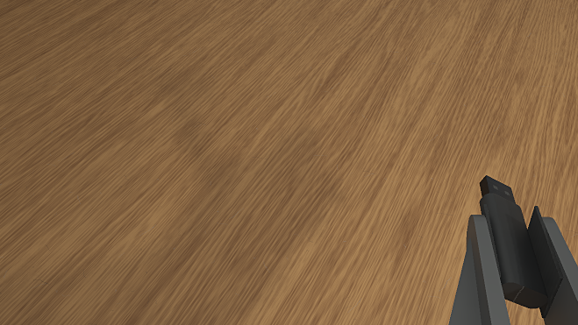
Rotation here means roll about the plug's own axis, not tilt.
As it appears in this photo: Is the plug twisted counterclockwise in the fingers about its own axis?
No

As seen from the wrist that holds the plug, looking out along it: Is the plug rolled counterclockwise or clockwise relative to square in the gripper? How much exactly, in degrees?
Clockwise, 28°
